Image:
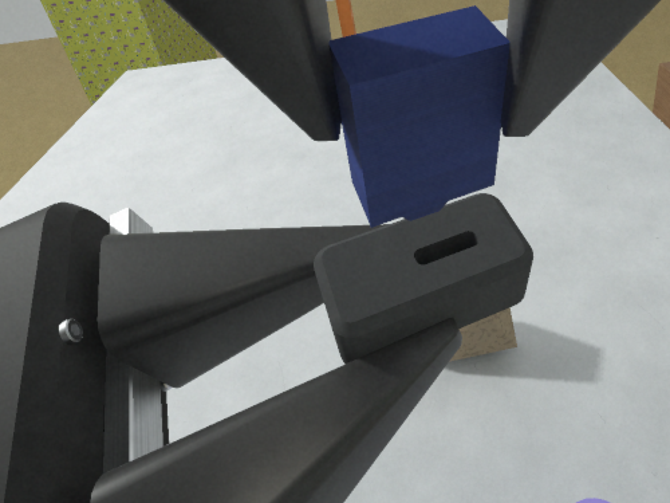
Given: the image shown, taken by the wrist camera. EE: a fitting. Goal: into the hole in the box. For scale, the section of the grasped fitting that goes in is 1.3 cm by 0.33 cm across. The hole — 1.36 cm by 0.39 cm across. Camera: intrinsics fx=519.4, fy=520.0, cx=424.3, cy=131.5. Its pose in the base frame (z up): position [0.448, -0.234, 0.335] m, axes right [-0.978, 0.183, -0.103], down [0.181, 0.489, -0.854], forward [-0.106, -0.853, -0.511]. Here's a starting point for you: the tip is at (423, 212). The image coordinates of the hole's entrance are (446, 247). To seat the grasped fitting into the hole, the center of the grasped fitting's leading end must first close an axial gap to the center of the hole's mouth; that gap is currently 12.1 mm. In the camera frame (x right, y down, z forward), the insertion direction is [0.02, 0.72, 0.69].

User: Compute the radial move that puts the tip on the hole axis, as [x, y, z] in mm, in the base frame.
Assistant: [-4.3, 0.5, -0.3]
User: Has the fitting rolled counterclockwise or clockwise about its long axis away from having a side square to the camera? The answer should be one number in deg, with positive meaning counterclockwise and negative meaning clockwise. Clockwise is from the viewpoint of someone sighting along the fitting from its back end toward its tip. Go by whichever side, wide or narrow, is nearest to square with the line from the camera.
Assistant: +21
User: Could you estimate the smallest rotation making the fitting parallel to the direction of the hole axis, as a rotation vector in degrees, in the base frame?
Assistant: [0, 0, 0]
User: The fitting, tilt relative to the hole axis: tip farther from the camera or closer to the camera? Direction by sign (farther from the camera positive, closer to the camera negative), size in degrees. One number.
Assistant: 0
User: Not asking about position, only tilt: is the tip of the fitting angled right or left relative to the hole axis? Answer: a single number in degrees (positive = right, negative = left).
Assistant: 0
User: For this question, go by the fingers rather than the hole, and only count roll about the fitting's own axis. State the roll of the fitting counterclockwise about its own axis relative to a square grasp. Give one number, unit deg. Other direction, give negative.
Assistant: +21
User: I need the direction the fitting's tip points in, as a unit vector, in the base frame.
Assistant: [0.04, -0.24, -0.97]
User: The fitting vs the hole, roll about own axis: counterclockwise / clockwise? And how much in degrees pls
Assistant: 0°
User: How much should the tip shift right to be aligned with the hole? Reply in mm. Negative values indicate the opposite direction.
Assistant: +4
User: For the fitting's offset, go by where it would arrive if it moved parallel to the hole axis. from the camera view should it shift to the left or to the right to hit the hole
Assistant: to the right
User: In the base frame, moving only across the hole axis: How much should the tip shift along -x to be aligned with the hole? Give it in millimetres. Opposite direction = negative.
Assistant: +4
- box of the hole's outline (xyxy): [414, 231, 478, 264]
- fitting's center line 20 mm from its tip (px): (421, 135)
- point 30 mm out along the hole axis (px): (448, 142)
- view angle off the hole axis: 34°
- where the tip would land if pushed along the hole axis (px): (424, 249)
